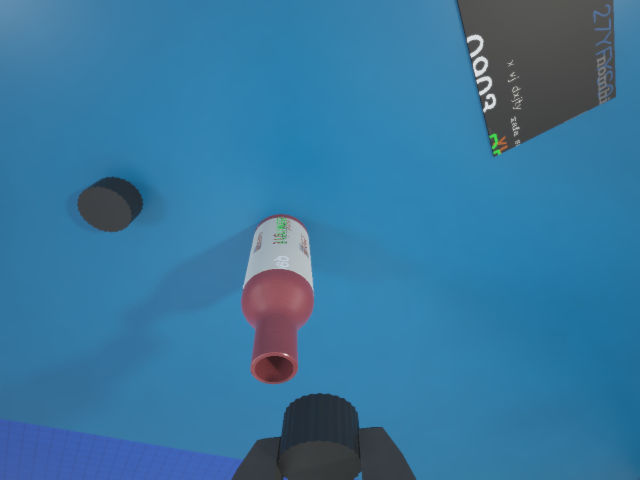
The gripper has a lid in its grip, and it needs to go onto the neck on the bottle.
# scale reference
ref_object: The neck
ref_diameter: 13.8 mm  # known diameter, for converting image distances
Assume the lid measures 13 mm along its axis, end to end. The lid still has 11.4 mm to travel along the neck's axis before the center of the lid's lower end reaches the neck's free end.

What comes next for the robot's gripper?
Tilt the lid's back end 5.6° to the right and 2.3° away from the viewer, pivoting on its leading end. Shift the lid 13.0 mm to the left and 6.9 mm toward the viewer. Then slide it straight on.
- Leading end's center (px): (321, 418)
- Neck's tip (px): (274, 369)
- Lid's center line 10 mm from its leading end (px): (320, 455)
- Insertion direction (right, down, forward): [-0.09, -0.51, 0.86]
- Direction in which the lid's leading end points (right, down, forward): [0.01, -0.47, 0.88]
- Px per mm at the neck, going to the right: 3.5
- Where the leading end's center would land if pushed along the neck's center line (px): (318, 382)
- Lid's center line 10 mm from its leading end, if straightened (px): (324, 456)
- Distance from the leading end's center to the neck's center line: 14.7 mm
